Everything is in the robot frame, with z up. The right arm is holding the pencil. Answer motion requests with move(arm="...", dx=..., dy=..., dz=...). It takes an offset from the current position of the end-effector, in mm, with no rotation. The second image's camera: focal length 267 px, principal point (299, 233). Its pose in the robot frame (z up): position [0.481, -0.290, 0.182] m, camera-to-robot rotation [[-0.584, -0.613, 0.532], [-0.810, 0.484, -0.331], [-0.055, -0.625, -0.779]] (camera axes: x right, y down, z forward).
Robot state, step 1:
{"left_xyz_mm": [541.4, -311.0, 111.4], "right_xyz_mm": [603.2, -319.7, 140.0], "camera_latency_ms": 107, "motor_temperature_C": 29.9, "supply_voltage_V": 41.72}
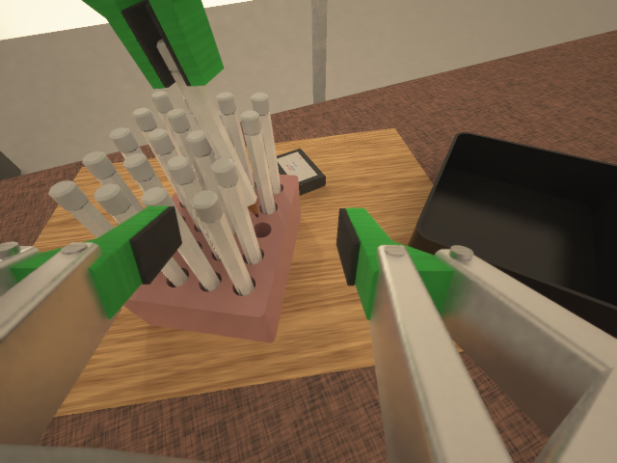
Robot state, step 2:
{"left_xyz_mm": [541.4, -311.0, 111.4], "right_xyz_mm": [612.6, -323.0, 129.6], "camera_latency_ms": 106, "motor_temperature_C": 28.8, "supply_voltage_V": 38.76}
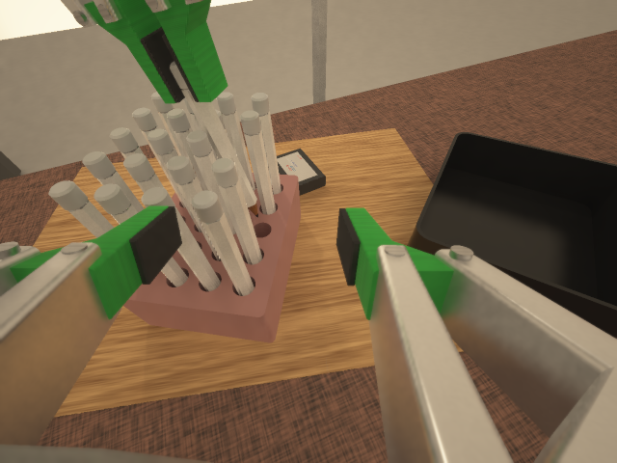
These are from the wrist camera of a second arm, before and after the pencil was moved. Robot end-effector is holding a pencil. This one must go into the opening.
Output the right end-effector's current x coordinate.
612.6 mm
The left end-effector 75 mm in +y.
move(arm="left", dx=0.0, dy=75.0, dz=0.0)
